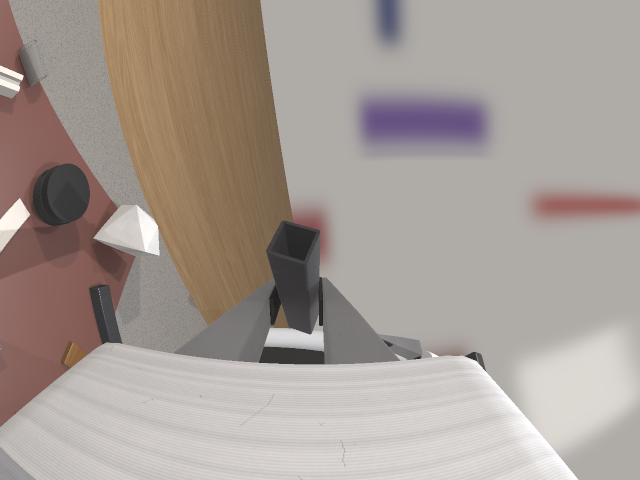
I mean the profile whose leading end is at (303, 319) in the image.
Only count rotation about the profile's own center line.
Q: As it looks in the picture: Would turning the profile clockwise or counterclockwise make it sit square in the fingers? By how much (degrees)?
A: counterclockwise, 19°

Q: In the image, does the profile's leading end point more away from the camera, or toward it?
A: away
